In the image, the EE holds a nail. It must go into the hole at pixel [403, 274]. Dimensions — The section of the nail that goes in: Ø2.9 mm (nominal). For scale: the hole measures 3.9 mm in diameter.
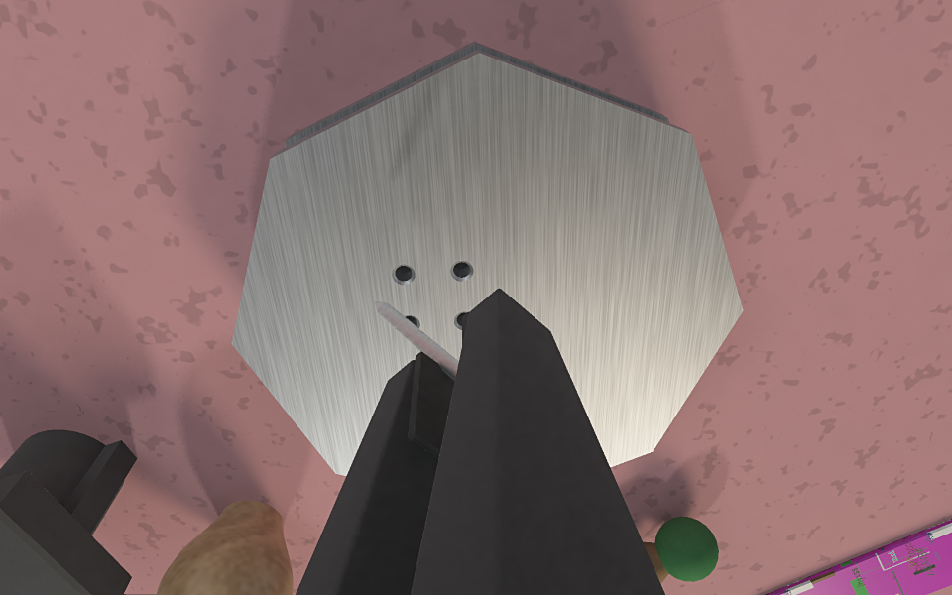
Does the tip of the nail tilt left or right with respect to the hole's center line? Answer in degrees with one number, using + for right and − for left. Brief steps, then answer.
Tip at (375, 302)
30 mm back along its center line: (448, 363)
If it were straight, that would be at (357, 393)
The difference has a component of 85.4 px right
At about 6.21 px/mm, that's 85.4 / 6.21 = 13.8 mm
Its tail end leans asin(13.8 / 30) = 27° that way, so its tip points left
=> -27
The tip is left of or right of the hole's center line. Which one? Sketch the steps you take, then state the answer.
Tip at (375, 302), hole at (403, 274)
Gap along the axis ≈ 14.0 mm
Pushed straight in, it lands at (381, 271)
Its miss has a component of 22.5 px left
Scale that way ≈ 4.53 px/mm
Offset = 22.5 / 4.53 = 5.0 mm
=> Left
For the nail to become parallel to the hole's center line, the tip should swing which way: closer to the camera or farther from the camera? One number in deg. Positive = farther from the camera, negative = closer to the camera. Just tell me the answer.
-12
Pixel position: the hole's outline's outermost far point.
(402, 282)
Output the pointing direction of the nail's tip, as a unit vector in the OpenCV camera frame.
[-0.53, -0.33, 0.78]
